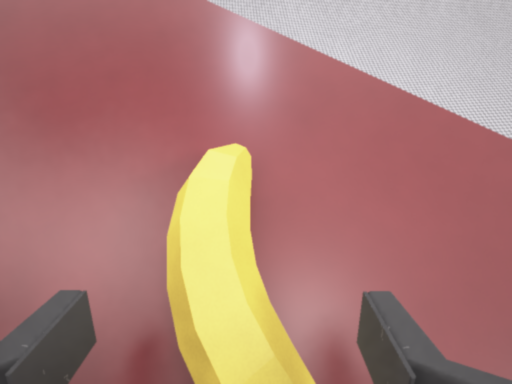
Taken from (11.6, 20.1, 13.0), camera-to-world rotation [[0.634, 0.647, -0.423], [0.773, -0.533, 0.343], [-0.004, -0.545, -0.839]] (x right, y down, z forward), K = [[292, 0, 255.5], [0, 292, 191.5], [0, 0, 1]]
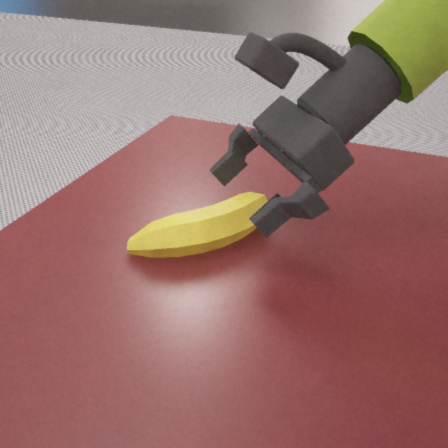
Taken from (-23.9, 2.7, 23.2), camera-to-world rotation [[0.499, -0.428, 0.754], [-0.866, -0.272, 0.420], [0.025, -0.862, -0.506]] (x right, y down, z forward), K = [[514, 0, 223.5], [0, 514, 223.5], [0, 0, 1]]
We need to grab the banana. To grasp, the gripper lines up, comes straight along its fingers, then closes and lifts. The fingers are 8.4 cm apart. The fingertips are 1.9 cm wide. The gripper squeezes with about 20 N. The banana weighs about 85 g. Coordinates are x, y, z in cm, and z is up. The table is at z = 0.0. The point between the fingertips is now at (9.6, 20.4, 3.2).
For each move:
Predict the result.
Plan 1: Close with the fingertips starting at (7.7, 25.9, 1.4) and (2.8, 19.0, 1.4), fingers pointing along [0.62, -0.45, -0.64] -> It's held firmly, and lifts cleanly.
